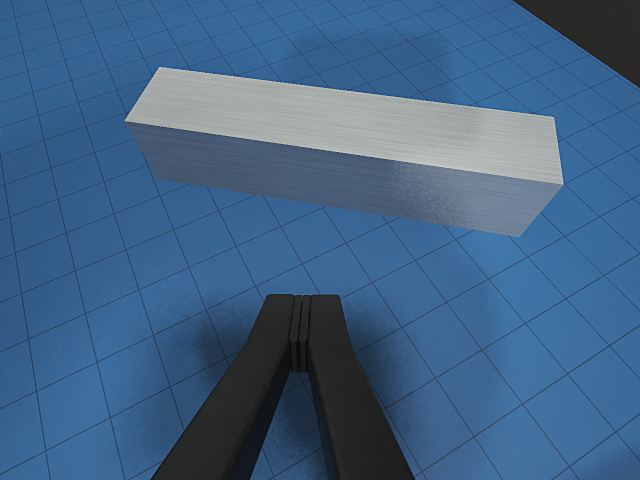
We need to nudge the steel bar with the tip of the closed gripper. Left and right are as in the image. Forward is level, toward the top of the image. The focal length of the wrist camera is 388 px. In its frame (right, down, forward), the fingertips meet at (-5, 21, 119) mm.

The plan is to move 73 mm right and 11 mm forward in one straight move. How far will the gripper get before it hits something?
All the way

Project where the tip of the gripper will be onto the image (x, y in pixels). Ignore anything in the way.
(531, 276)

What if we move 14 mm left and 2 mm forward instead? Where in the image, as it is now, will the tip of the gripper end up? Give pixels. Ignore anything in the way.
(258, 304)

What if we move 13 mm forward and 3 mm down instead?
(304, 275)

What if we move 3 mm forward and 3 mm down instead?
(304, 303)

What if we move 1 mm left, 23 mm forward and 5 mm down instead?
(303, 252)
